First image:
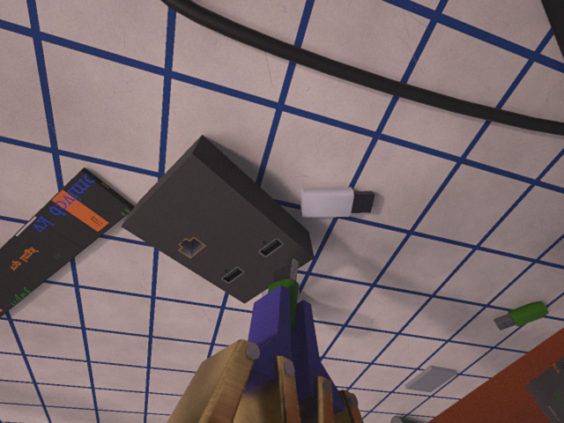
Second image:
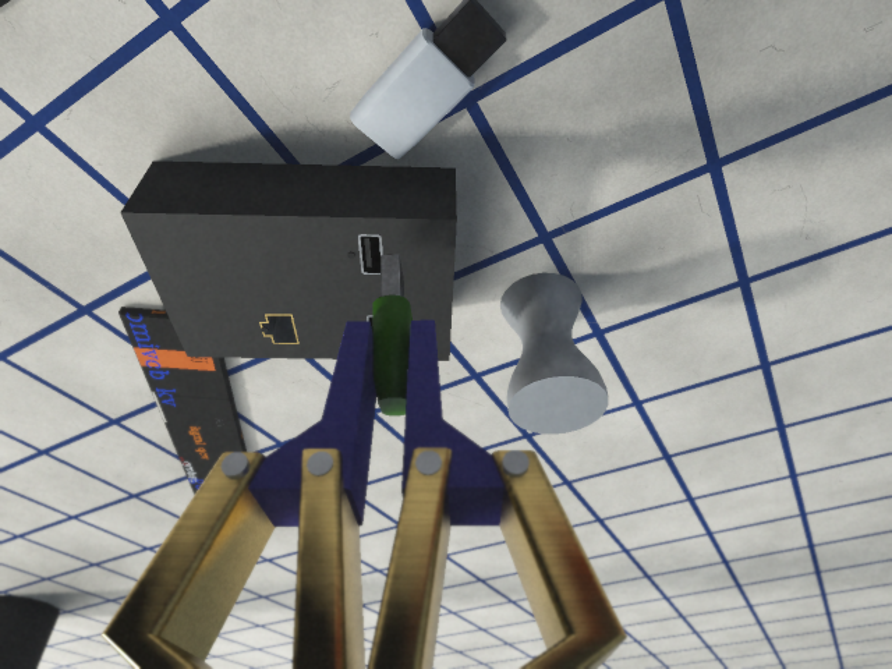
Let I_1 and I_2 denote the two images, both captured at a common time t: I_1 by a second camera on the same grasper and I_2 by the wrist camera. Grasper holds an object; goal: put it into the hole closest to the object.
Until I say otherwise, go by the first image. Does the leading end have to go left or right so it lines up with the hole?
left
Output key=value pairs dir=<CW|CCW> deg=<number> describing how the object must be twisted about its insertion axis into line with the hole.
dir=CW deg=3
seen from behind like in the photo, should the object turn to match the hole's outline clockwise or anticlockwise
clockwise
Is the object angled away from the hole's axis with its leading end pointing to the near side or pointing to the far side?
near side
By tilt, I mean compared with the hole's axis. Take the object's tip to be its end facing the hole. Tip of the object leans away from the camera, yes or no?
No
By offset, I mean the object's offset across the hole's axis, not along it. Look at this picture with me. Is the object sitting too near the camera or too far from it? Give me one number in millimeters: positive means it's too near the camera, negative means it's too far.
-1.8 mm
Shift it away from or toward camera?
Toward
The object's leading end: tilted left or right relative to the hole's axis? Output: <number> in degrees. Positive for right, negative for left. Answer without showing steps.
+12
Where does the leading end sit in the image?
(287, 263)
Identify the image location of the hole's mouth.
(270, 247)
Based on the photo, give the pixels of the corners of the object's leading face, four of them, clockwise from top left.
(275, 264), (292, 257), (298, 261), (282, 268)
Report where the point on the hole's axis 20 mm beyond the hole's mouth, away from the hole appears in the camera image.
(271, 276)
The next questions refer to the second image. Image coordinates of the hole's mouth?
(371, 255)
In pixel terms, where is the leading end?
(392, 267)
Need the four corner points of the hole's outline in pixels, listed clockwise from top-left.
(360, 236), (379, 236), (381, 272), (363, 272)
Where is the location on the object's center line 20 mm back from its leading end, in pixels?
(393, 341)
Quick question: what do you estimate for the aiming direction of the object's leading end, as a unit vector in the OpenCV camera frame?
[-0.05, -0.91, 0.41]
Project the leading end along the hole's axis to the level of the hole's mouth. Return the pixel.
(394, 240)
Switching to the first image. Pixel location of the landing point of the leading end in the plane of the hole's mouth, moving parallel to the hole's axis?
(285, 249)
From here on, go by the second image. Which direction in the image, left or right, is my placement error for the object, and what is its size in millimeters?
Right, 5.7 mm
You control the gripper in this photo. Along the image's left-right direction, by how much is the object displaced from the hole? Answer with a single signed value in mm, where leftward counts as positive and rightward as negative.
-5.7 mm
